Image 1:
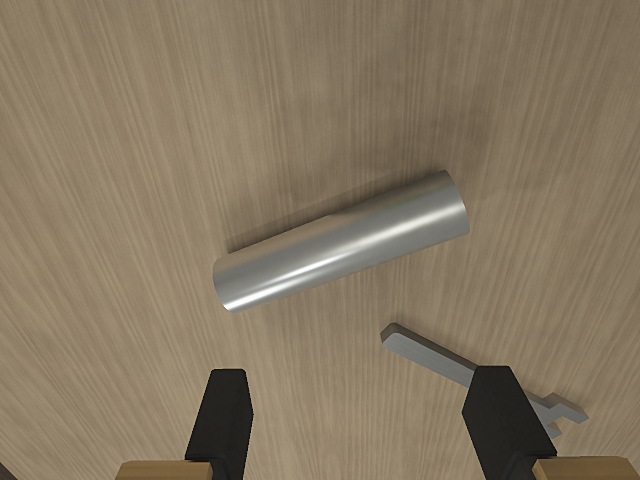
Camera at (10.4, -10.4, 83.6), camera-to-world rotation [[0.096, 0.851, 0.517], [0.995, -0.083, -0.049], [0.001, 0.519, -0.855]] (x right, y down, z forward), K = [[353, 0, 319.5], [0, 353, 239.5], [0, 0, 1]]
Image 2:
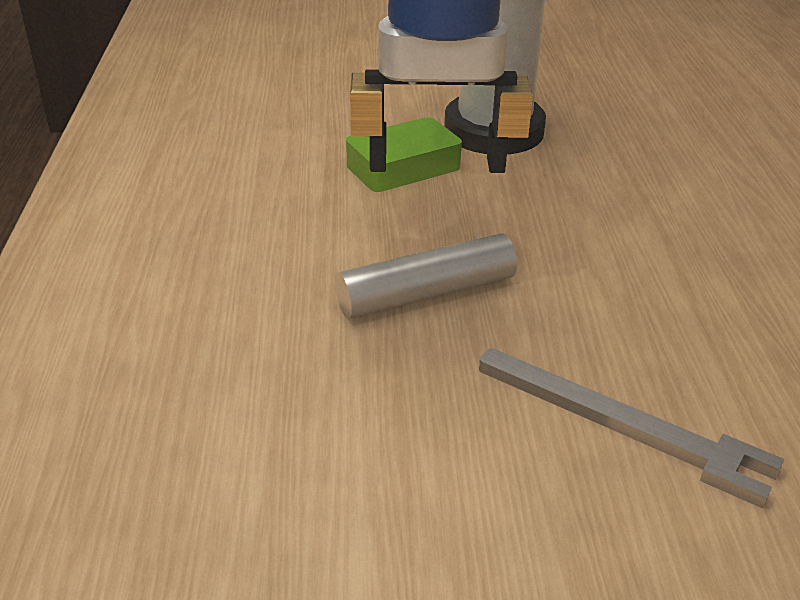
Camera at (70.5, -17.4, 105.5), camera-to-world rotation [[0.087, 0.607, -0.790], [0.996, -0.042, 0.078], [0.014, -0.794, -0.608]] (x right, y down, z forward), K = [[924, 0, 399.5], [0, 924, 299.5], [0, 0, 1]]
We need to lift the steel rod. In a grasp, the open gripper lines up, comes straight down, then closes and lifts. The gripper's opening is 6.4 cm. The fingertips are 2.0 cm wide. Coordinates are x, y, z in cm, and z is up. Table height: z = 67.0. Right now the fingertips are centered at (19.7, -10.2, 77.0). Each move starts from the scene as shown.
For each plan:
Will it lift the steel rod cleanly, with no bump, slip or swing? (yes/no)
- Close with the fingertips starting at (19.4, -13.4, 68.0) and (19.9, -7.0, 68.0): no
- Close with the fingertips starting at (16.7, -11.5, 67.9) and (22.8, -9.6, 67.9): yes
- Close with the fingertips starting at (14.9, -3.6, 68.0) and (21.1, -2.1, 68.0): no
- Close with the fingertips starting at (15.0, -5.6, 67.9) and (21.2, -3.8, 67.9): no
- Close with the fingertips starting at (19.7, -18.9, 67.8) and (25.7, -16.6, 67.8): no
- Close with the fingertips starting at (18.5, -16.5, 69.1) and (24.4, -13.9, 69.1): no
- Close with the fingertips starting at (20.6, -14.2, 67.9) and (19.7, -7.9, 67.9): no
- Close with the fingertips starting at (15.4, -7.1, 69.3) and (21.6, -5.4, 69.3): no
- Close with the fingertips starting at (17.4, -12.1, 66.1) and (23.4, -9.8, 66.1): no
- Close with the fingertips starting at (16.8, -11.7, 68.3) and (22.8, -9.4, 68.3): yes
